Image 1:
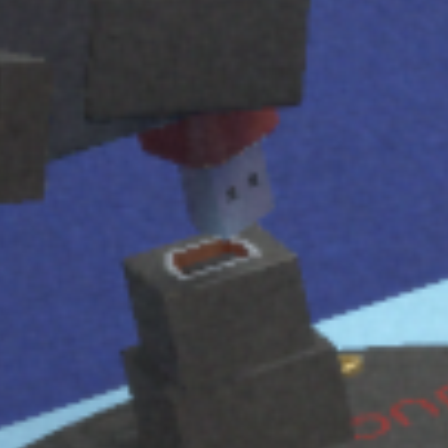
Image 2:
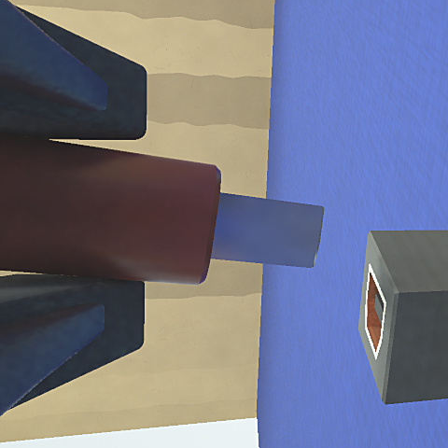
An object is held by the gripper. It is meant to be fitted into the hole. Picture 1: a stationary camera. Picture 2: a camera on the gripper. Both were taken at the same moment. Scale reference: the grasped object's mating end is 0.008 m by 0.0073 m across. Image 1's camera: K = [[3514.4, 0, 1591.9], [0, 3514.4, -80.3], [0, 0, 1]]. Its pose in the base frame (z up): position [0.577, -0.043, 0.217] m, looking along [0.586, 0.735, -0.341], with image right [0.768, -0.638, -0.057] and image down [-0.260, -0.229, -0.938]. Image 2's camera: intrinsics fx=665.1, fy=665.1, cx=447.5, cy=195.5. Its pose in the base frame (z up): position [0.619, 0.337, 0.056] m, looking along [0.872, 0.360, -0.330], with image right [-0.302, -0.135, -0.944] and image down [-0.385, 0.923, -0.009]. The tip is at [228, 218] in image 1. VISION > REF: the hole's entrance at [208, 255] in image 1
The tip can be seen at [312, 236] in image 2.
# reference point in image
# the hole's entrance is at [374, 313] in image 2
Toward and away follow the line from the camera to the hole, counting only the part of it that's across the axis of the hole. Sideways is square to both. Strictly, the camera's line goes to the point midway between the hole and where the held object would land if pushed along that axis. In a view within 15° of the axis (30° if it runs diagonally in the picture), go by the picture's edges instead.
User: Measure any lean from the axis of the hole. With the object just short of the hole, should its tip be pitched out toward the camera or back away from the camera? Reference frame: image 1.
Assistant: Out toward the camera
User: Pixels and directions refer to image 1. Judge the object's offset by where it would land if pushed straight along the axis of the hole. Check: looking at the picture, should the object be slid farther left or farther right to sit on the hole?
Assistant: Farther left
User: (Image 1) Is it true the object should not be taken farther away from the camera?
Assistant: No
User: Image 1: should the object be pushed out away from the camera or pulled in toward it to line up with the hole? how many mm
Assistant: pushed out away from the camera, 10.8 mm
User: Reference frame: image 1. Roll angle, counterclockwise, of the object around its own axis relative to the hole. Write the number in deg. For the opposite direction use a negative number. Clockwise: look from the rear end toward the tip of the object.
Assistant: 24
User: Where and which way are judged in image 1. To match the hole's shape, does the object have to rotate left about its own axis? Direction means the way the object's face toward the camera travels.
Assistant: Yes
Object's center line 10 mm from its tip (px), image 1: [213, 150]
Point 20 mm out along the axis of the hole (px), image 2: [212, 321]
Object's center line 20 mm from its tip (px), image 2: [130, 215]
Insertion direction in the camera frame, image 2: [0.94, 0.01, 0.33]
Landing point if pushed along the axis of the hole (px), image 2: [382, 235]
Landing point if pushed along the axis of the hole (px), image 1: [242, 282]
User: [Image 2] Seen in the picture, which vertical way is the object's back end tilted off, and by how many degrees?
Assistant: Up, 7°
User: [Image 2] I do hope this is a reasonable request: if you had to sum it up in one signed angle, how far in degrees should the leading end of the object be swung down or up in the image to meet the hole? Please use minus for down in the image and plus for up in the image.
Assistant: +7°
